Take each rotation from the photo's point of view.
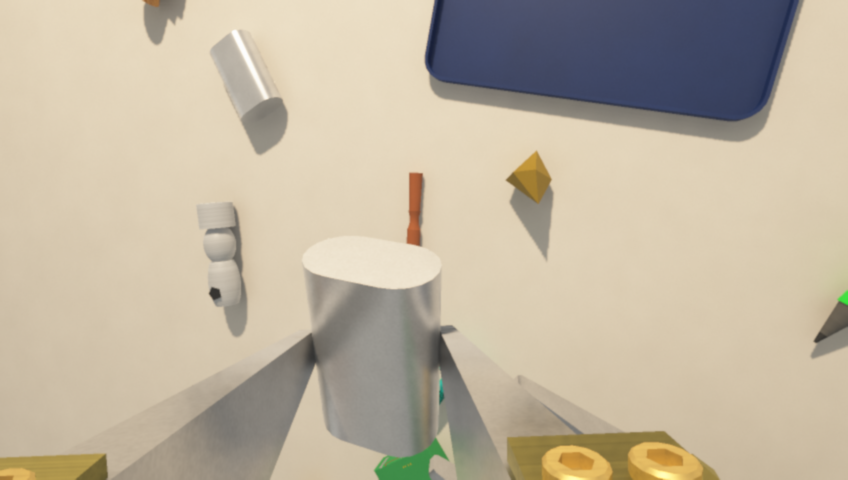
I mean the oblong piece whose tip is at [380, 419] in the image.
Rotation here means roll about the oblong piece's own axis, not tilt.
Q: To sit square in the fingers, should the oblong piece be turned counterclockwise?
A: Yes
